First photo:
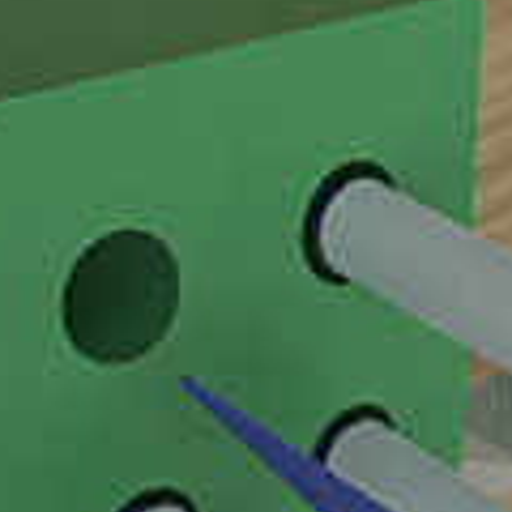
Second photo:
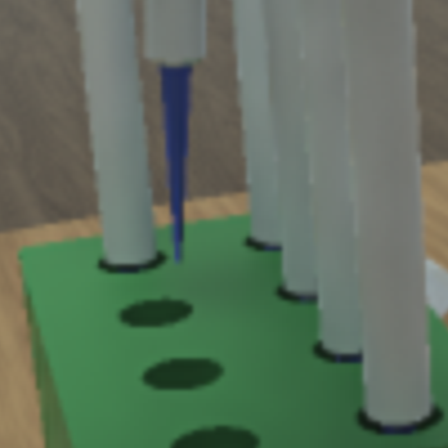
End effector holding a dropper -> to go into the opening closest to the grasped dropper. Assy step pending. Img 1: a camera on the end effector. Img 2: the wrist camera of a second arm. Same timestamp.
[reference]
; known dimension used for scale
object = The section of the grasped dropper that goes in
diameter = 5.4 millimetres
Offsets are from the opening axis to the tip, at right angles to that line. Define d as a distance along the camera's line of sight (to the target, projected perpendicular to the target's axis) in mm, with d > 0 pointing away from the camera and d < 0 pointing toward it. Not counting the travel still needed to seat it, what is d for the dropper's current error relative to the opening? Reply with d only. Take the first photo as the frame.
3.7
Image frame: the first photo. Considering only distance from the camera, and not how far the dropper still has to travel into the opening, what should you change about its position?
Move it closer to the camera
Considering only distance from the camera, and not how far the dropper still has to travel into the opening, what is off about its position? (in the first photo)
It is too far from the camera
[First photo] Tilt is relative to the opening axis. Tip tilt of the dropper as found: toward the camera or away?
As found, the tip is tilted 3° toward the camera.
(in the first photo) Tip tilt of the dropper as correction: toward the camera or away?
As correction, the tip should be tilted 3° away from the camera.
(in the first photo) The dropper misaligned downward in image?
Yes
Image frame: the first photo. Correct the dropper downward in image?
No
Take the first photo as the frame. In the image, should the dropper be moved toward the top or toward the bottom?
Top
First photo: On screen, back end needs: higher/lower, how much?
Higher, 3°
